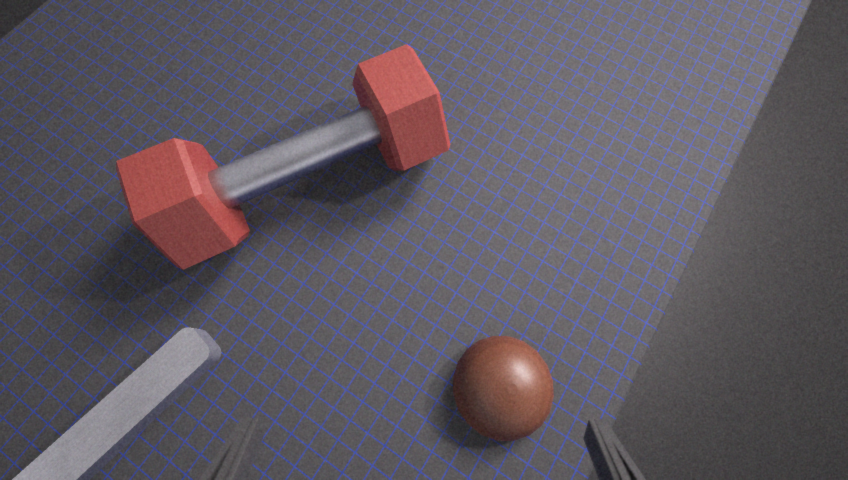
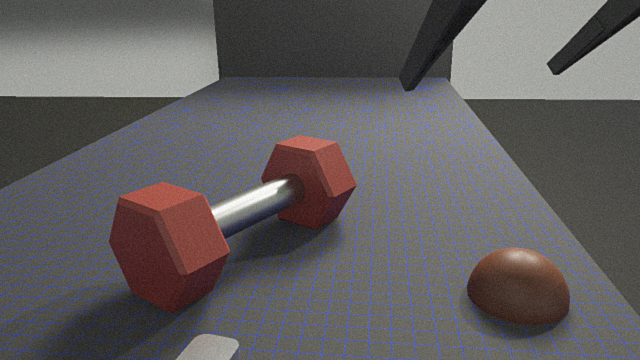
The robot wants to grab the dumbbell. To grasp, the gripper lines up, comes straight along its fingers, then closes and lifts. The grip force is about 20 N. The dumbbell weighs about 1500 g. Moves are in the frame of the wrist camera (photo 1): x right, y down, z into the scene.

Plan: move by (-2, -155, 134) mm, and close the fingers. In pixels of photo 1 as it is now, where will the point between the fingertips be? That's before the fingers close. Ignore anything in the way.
(421, 62)

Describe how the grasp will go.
It slips out of the fingers as they lift.

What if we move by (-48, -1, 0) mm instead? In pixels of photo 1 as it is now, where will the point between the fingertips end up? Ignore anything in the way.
(241, 424)

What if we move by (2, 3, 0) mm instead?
(431, 440)

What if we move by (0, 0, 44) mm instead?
(423, 372)

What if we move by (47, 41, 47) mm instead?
(547, 476)

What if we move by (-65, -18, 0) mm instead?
(175, 358)

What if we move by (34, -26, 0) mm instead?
(554, 328)

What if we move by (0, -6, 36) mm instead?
(423, 363)
